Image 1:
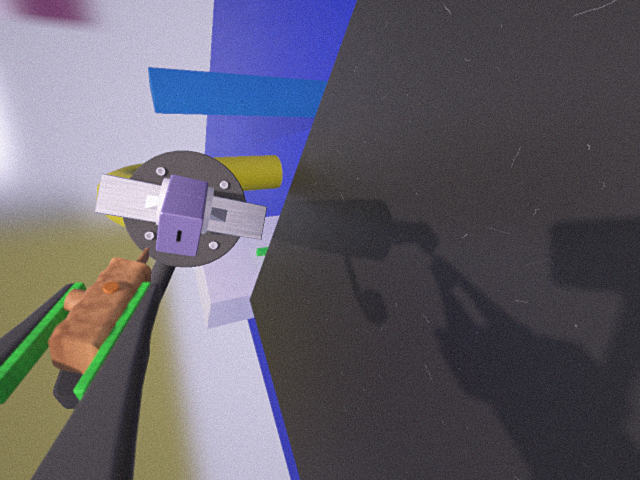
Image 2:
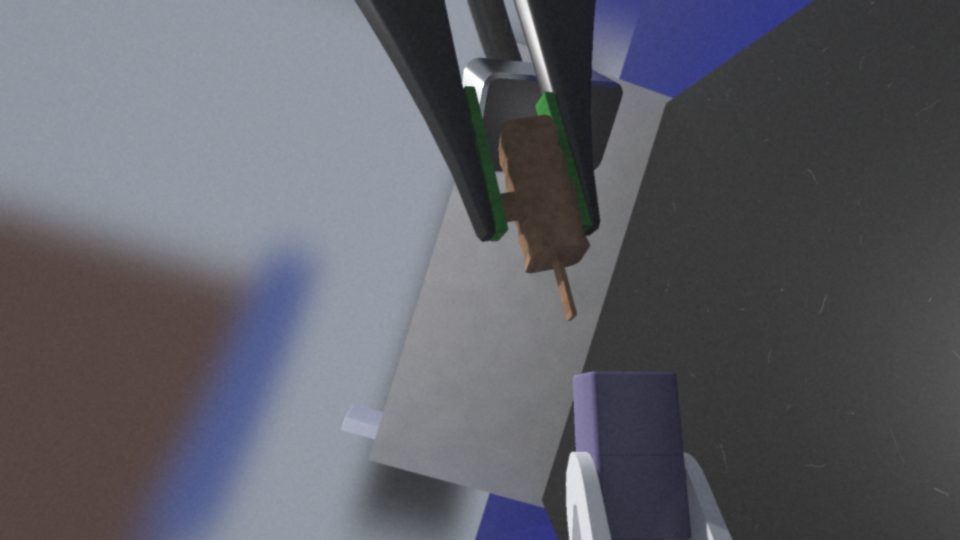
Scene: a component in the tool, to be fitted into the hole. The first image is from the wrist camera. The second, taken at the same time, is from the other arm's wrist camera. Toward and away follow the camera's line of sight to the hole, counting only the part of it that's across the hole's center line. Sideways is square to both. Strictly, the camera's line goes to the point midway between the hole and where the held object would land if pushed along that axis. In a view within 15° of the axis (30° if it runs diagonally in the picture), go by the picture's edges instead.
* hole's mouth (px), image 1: (179, 236)
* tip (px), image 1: (147, 253)
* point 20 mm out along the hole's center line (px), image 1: (169, 279)
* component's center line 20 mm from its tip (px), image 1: (116, 298)
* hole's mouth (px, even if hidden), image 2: (619, 373)
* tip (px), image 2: (572, 318)
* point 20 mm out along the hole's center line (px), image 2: (612, 262)
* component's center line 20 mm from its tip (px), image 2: (545, 216)
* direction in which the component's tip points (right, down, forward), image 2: [0.20, 0.93, -0.30]
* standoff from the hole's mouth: 9.6 mm
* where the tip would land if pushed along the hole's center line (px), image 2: (574, 373)
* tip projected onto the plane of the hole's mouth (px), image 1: (153, 233)
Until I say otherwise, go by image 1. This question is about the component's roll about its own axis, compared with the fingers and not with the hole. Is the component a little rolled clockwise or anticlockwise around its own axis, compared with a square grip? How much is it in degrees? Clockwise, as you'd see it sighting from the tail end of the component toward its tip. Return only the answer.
18 deg clockwise
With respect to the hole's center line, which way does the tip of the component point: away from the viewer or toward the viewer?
away
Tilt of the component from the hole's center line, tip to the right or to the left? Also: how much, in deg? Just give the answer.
12 deg right
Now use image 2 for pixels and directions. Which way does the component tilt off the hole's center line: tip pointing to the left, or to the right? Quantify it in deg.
12 deg right
